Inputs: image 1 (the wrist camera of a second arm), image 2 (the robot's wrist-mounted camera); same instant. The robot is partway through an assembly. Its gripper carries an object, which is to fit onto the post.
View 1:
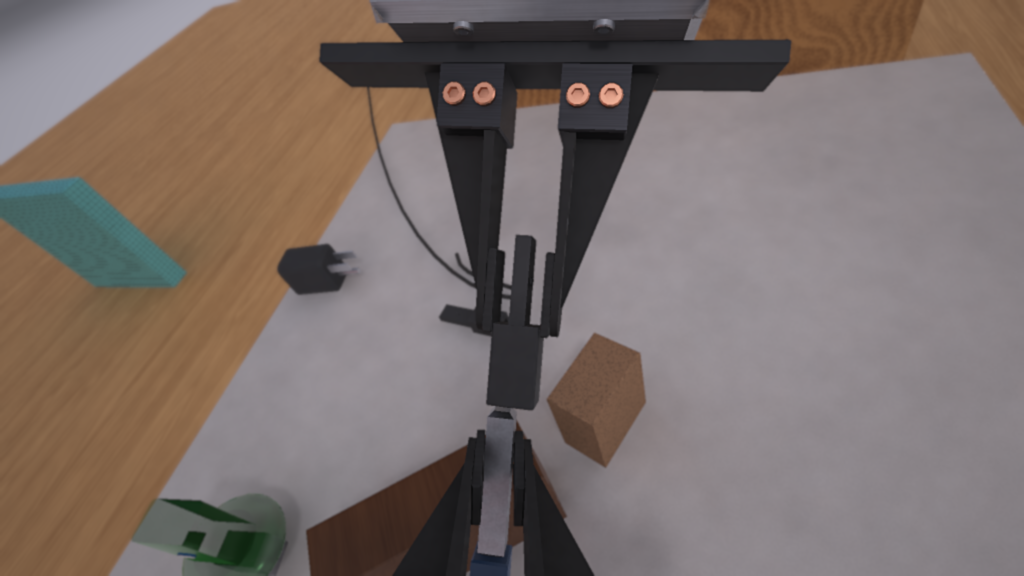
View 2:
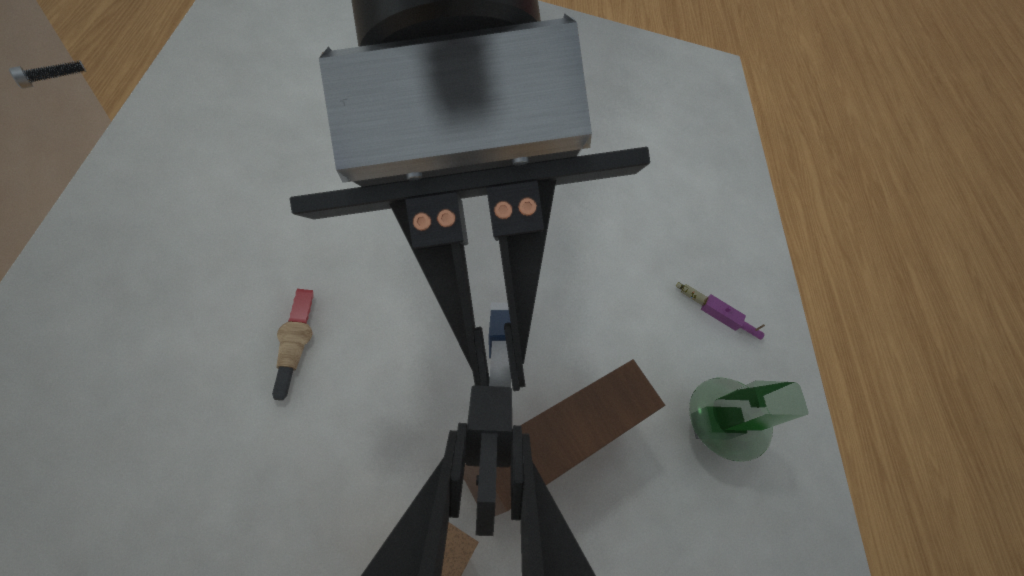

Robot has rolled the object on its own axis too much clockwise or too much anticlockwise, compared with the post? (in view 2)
clockwise

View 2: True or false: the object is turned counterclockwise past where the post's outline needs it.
False

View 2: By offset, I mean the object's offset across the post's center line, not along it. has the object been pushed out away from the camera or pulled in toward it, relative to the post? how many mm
pulled in toward the camera, 1.4 mm

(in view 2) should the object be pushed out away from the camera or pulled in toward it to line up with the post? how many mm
pushed out away from the camera, 1.4 mm

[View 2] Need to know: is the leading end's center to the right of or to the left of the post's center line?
left

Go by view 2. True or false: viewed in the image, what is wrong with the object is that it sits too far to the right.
False
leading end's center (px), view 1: [513, 403]
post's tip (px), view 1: [502, 408]
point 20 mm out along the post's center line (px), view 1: [508, 338]
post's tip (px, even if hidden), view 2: [500, 402]
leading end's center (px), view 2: [490, 402]
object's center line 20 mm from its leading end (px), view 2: [488, 444]
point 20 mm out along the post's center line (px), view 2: [499, 439]
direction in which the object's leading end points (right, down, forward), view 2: [-0.01, -0.39, 0.92]
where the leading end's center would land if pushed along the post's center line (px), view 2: [491, 398]
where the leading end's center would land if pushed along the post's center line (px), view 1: [512, 411]
